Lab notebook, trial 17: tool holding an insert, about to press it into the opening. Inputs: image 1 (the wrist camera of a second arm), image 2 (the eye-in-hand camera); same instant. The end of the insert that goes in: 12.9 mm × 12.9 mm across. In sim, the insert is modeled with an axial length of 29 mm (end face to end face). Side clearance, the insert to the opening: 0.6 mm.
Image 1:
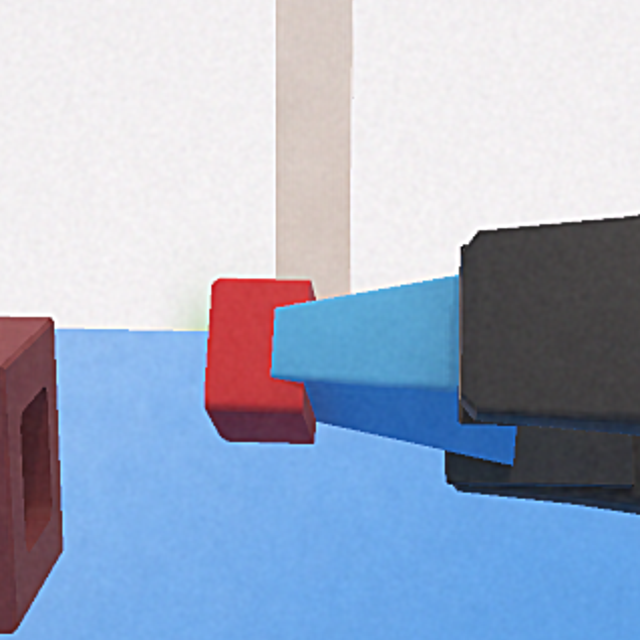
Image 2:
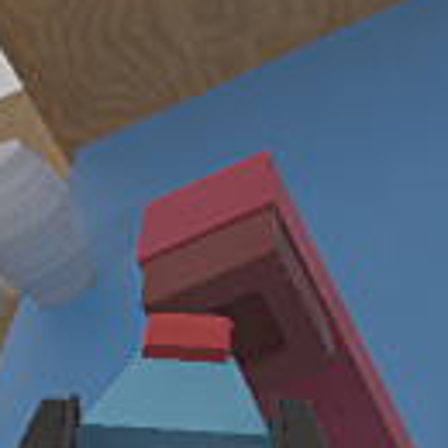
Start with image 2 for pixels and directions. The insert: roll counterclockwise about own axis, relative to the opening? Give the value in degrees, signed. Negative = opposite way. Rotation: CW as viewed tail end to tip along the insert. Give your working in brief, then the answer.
Across its tip, its midline runs from (149,345) to (228,350)
Matched to the opening, that would run from (154,361) to (224,334)
So it's rolled about 28° clockwise
Answer: -28
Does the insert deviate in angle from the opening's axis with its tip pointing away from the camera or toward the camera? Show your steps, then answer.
Tip at (189,348)
20 mm back along its center line: (178,426)
If it were straight, that would be at (187,423)
The difference has a component of 3.6 px away from the camera
At about 5.87 px/mm, that's 3.6 / 5.87 = 0.6 mm
Its tail end leans asin(0.6 / 20) = 2° that way, so its tip points toward the camera
Answer: toward
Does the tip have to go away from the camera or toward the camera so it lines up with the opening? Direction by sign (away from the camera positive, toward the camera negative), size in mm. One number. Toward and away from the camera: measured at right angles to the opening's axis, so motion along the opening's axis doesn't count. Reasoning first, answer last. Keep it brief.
Image 2: tip at (189,348), opening at (239,336)
Image 1: tip at (217,361), opening at (36,467)
Let g be the gap along the axis, d the offset away from image 2's camera, and s the offset to the right in image 2
s ≈ -8.3 mm
In image 2 it looks 1.5 mm out along the axis: 0.52 g + 0.86 d + 0.04 s = 1.5
In image 1 it looks 16.9 mm out along the axis: 0.98 g - 0.03 d + 0.19 s = 16.9
Solving: g = 18.6 mm, d = -9.1 mm
Answer: 9.1
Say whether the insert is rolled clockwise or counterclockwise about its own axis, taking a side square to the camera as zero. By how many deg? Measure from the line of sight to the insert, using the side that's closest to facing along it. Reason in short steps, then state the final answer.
Across its tip, its midline runs from (149,345) to (228,350)
Square to the camera, that would run from (150,343) to (228,353)
So it's rolled about 5° counterclockwise
Answer: 5° counterclockwise
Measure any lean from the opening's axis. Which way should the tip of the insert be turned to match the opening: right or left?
Left
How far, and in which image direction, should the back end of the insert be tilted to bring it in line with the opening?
3° to the right
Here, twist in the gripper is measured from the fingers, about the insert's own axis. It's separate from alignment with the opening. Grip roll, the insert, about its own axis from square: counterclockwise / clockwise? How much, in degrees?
2° clockwise
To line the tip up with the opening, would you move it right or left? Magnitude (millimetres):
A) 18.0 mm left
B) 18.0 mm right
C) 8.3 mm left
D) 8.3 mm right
D
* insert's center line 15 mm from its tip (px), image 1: (373,366)
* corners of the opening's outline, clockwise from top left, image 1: (47,383), (52,516), (26,557), (19,414)
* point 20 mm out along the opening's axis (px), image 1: (237,470)
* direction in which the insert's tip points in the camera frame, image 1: [-1.00, -0.04, 0.07]
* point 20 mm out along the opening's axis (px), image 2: (242,401)
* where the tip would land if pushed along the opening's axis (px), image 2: (190,291)
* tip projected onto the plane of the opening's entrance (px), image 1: (24,358)
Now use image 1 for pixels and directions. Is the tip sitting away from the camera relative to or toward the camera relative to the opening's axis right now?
toward
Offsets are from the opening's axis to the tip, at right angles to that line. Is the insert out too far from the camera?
No
